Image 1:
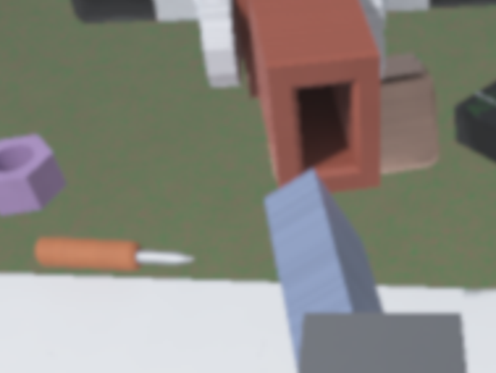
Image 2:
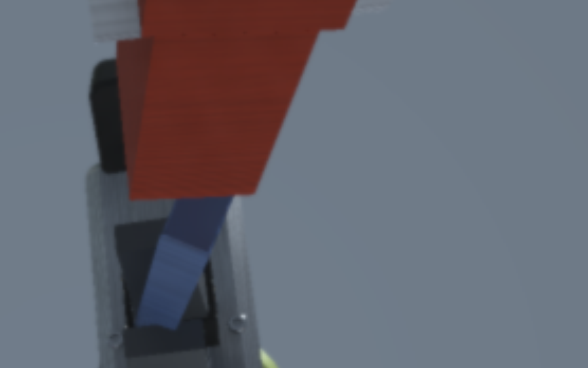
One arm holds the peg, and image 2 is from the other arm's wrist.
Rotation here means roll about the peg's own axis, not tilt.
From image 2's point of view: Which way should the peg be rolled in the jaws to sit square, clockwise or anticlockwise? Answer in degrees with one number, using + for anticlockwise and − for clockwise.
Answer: 27
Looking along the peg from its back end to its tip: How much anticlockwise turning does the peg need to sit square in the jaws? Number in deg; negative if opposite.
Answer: -27
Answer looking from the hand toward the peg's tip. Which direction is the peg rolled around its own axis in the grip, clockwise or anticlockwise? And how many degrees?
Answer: anticlockwise, 27 degrees
